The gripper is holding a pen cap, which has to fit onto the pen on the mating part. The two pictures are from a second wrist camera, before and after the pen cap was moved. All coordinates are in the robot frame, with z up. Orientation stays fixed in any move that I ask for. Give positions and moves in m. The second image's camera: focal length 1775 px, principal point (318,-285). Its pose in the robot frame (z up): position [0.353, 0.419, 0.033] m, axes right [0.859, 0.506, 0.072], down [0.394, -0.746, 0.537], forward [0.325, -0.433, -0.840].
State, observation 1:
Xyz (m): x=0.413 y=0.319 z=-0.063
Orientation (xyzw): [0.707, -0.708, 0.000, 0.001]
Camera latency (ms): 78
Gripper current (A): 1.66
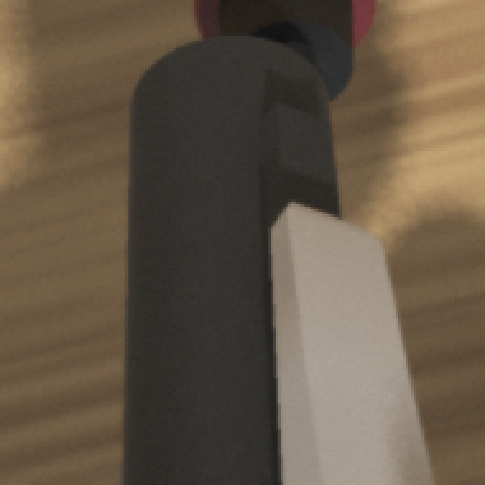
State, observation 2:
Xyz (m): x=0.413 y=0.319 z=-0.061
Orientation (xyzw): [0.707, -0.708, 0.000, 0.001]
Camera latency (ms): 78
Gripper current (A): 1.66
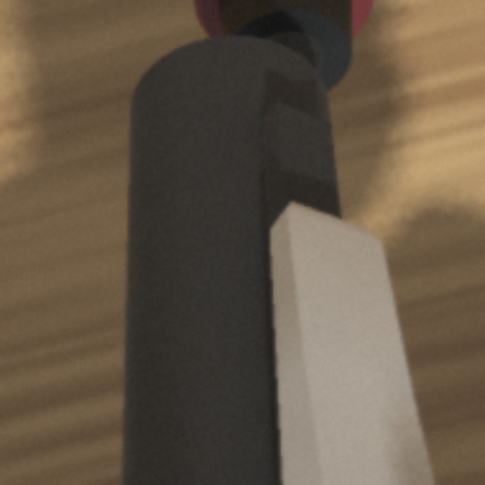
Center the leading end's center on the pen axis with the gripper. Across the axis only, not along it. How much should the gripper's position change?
x=0.007 y=0.000 z=0.000
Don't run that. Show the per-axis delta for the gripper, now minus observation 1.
x=0.000 y=0.000 z=0.002
